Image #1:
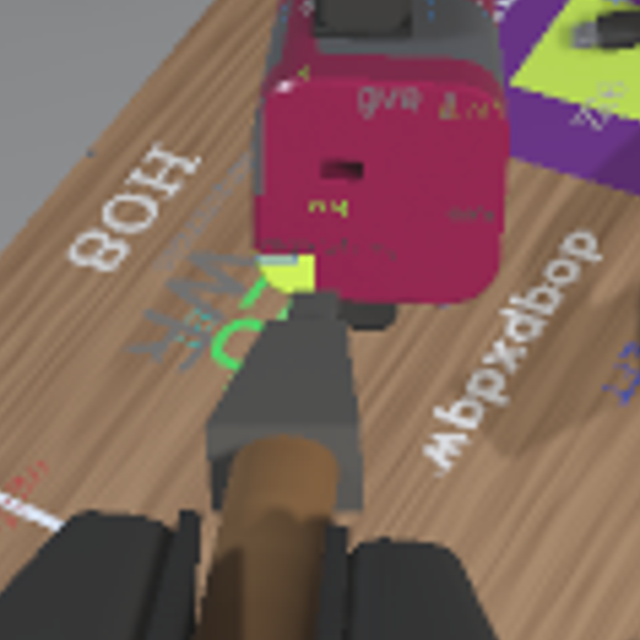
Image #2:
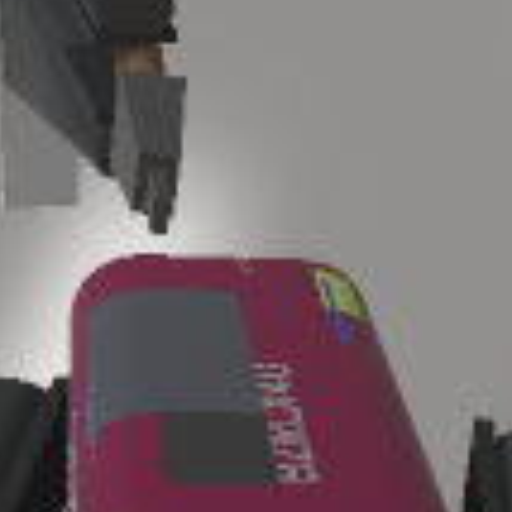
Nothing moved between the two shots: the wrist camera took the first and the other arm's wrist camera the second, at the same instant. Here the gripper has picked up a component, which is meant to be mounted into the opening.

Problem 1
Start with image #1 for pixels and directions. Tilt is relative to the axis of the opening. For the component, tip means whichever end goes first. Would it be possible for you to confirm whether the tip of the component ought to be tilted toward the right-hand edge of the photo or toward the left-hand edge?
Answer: It ought to be tilted toward the left-hand edge.
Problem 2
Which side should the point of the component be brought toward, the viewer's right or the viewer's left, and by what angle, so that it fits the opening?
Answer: The viewer's left, 2°
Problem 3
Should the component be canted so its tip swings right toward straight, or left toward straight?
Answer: Left
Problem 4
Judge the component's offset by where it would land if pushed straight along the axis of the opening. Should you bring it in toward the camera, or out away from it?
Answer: Out away from it
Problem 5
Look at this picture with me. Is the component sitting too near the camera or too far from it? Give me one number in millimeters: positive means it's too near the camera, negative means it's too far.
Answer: +0.6 mm
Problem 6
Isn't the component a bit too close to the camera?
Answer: Yes
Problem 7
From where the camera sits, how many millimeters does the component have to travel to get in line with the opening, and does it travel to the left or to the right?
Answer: 1.2 mm, to the right
